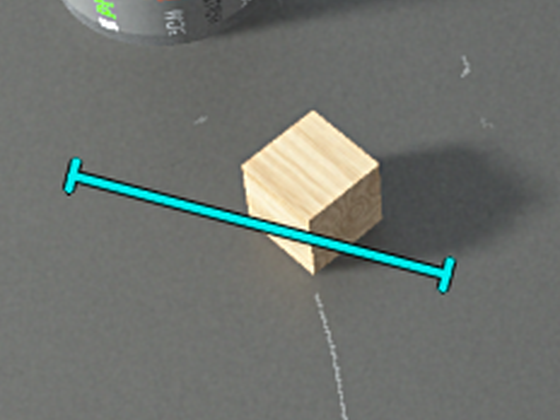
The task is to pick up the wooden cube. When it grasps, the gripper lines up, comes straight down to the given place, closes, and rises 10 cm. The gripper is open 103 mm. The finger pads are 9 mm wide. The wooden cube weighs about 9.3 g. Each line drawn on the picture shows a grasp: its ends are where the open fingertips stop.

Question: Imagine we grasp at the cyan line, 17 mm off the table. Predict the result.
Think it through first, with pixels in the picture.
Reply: Open fingertips: (72, 175) and (446, 274)
Way in: clear.
The fingers overlap it by 8 mm from their tips.
They meet a corner or a slope.
That's too steep for friction to hold.
Answer: It slips out as the fingers close.
